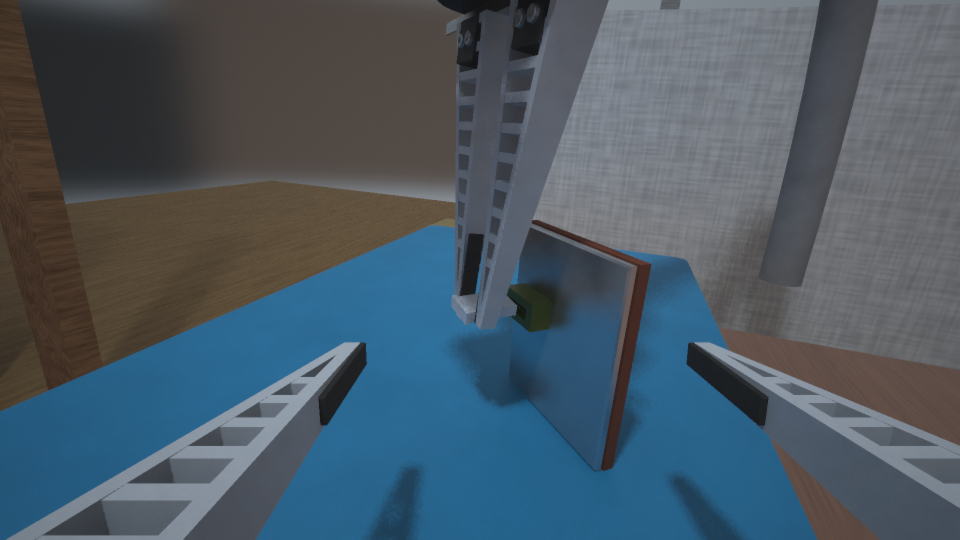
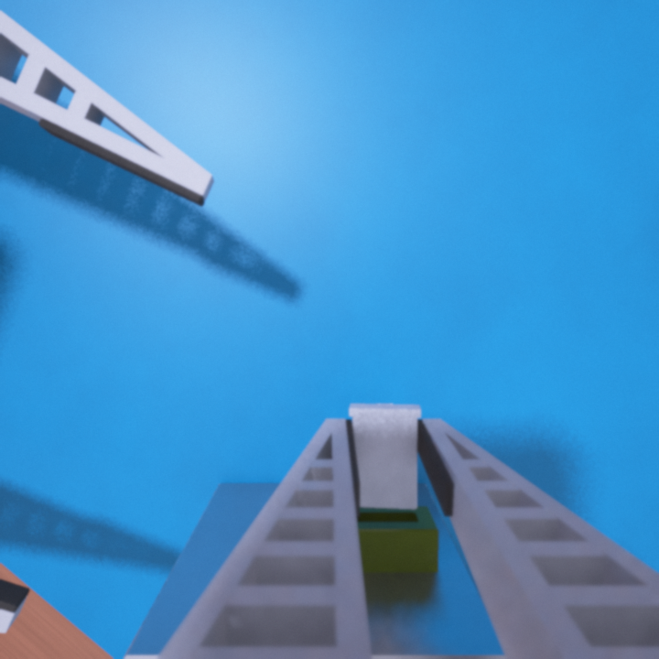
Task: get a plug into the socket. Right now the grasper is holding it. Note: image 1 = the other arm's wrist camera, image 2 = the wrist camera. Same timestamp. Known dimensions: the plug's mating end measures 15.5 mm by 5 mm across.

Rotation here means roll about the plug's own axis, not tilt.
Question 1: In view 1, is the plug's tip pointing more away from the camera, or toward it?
away

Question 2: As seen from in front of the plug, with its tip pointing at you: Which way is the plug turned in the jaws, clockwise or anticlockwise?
anticlockwise

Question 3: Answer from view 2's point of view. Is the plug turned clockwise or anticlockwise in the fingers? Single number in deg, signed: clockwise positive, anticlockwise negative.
5.7
